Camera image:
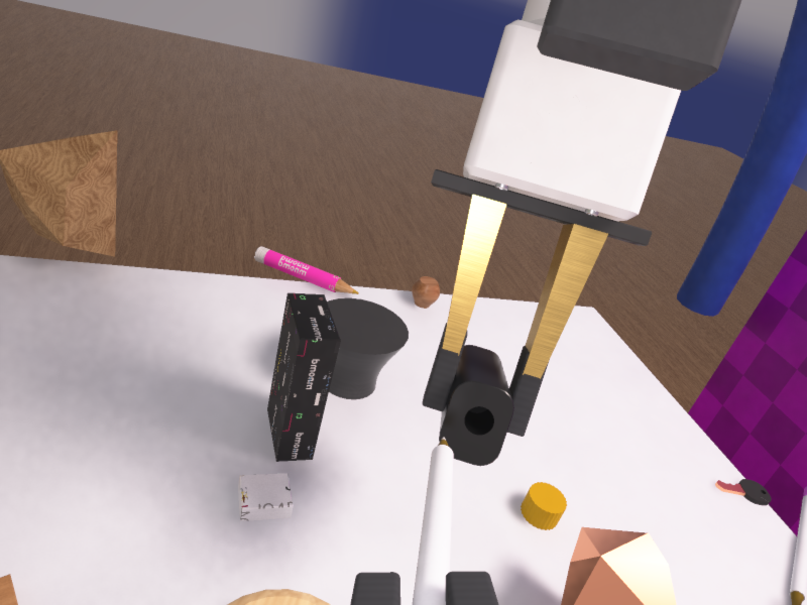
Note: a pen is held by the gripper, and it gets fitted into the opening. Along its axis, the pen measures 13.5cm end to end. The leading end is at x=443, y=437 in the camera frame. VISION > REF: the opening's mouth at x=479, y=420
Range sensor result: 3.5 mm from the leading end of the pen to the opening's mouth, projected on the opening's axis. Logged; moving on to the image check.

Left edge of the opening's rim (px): x=464, y=420
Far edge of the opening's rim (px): x=479, y=435
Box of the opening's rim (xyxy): [464, 406, 494, 435]
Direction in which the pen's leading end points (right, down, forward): [0.10, -0.13, 0.99]
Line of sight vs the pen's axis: 20 deg
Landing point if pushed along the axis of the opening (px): x=444, y=434
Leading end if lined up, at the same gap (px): x=479, y=423
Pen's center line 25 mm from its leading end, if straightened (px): x=441, y=463
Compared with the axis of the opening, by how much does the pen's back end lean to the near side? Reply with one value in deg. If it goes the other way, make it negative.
0
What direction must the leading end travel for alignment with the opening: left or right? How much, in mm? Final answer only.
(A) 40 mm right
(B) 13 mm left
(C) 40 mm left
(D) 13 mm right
D
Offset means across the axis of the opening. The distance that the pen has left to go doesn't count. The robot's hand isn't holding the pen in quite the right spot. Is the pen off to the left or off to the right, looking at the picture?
It's off to the left.
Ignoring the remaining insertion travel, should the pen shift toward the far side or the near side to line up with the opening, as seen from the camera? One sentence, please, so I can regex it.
It should shift toward the near side.
